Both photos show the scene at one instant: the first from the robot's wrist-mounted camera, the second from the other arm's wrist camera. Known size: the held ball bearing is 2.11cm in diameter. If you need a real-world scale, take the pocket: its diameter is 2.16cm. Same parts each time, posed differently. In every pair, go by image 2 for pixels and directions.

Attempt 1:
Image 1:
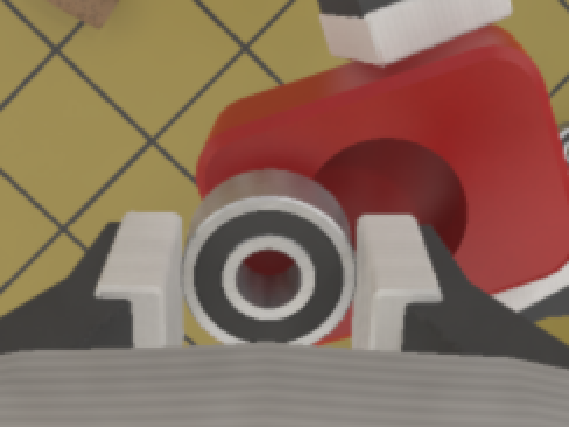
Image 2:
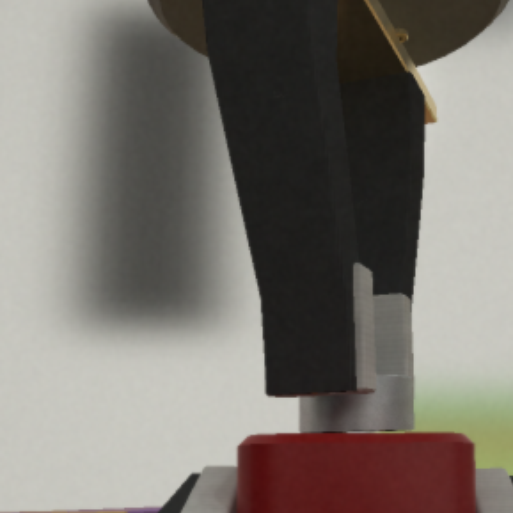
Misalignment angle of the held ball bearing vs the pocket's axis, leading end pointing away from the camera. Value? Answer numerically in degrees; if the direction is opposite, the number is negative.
+4

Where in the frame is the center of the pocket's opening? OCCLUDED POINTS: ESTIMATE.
(348, 445)

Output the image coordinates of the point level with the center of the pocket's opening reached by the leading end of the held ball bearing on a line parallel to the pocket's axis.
(357, 450)

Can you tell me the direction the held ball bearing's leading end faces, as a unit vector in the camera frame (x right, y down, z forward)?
[0.02, 0.99, -0.13]

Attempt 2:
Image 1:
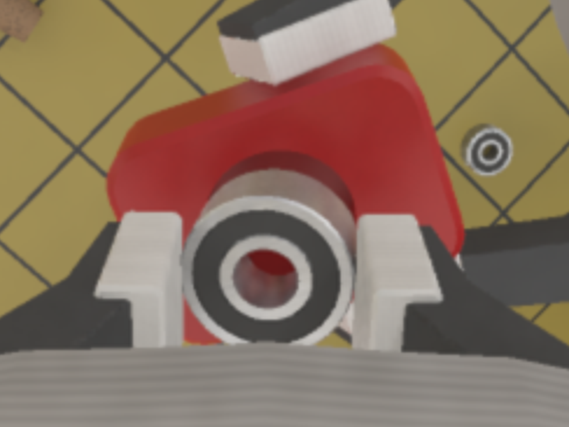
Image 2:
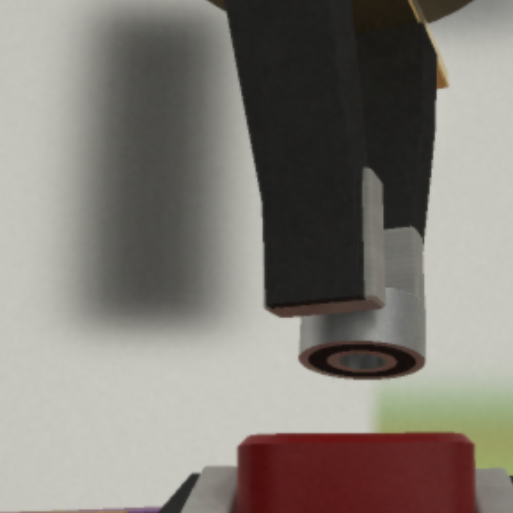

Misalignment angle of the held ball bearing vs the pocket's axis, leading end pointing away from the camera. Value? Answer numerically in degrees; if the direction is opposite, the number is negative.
-8

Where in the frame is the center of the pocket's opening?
(348, 445)

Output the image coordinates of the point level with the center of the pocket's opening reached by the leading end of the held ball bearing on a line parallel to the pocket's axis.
(362, 444)

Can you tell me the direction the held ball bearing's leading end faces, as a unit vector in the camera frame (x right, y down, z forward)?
[-0.05, 0.94, -0.32]

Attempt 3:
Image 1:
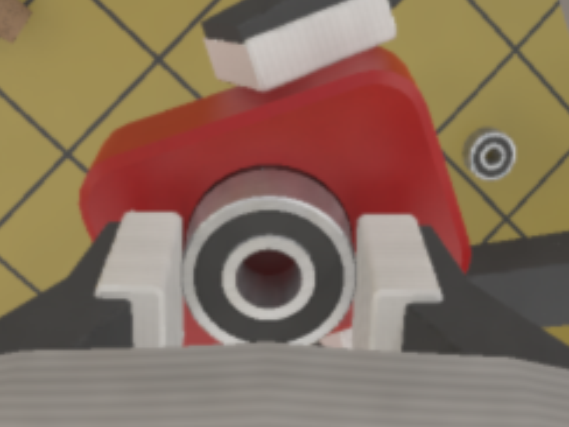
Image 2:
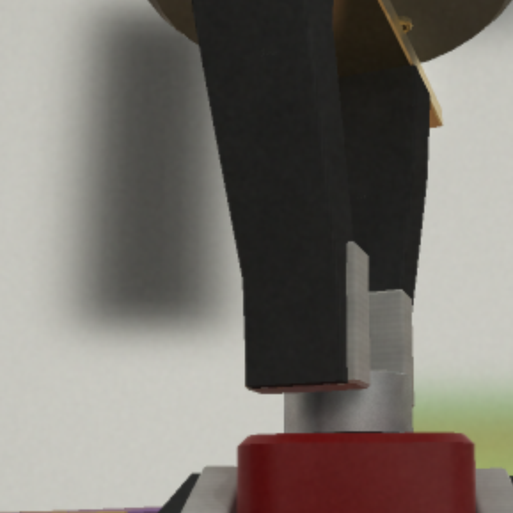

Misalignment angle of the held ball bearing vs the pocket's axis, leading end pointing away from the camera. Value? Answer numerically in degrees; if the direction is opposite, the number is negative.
0

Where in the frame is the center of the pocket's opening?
(348, 445)

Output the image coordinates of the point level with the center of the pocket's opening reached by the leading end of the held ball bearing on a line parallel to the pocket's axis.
(348, 445)

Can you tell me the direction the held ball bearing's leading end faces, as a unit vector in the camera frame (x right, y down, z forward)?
[0.00, 0.98, -0.20]

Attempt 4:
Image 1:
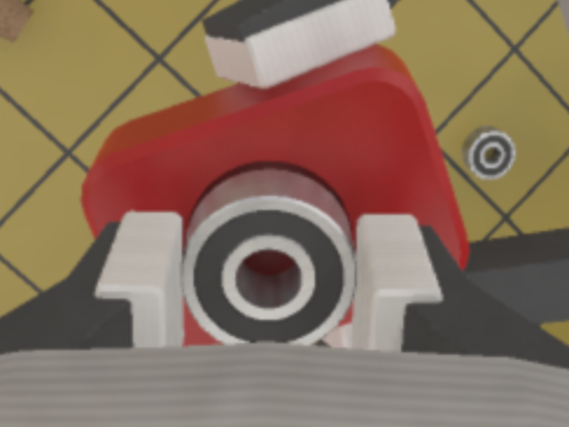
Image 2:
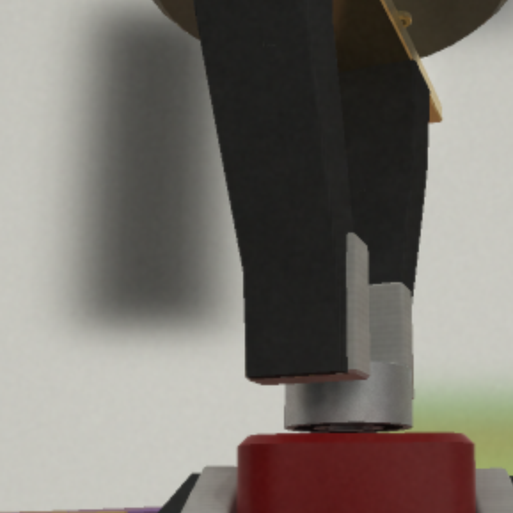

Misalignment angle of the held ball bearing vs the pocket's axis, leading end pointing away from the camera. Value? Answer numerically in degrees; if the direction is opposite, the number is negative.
0

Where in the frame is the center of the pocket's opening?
(348, 445)

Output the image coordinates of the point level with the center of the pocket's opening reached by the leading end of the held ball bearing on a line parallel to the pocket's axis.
(348, 445)

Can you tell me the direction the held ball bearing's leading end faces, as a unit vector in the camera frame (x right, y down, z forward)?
[0.00, 0.98, -0.20]

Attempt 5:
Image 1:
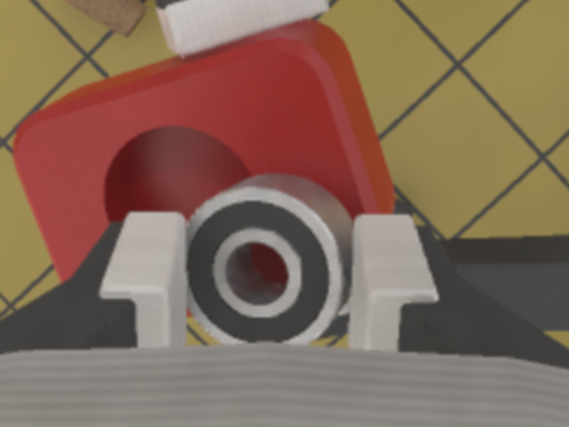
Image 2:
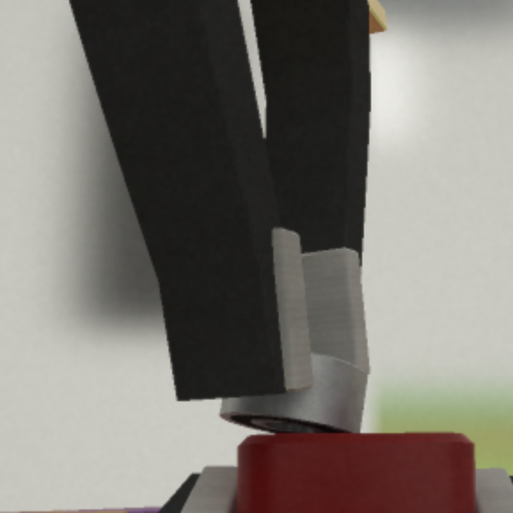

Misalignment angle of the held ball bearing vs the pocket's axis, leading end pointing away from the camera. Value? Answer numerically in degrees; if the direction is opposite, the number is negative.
-3

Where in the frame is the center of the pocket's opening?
(348, 445)

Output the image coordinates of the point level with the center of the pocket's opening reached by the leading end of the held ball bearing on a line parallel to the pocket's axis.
(289, 440)

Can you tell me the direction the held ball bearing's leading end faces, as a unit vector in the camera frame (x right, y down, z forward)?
[-0.15, 0.96, -0.24]
